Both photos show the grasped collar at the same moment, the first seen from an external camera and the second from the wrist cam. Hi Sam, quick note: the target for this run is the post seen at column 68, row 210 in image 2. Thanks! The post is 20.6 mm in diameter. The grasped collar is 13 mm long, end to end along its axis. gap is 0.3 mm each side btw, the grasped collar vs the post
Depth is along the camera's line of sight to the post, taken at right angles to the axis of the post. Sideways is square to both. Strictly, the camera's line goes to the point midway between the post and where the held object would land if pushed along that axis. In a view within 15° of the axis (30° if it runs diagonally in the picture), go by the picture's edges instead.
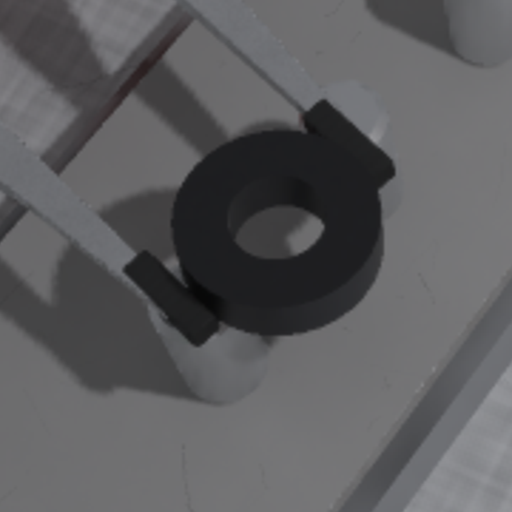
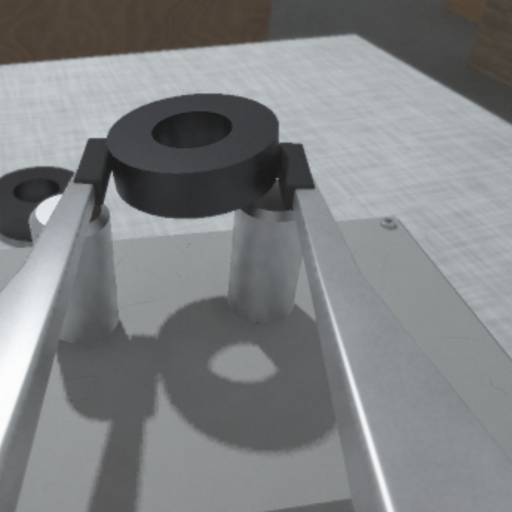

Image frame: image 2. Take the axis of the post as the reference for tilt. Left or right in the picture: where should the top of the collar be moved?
Right
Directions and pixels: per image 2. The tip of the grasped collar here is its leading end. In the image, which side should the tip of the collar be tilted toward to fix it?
Left
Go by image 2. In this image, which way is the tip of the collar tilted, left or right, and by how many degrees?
Right, 6 degrees
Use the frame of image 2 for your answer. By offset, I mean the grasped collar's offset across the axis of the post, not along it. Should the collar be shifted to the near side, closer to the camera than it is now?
Yes
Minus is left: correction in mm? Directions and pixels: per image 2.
-34.1 mm
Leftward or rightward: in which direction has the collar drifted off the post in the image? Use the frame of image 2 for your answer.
Rightward
